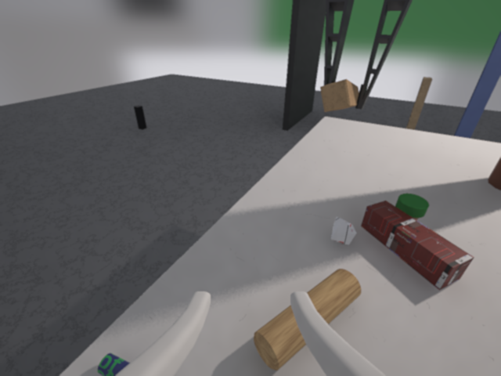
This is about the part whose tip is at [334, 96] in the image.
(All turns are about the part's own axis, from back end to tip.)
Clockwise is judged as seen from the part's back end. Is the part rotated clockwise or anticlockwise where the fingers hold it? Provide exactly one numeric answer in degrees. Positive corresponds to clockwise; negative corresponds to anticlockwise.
22.2

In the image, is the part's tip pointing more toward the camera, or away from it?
toward

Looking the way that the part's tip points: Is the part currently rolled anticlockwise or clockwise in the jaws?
clockwise

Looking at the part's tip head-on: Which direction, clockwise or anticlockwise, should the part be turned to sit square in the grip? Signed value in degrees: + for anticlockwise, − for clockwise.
-22.2
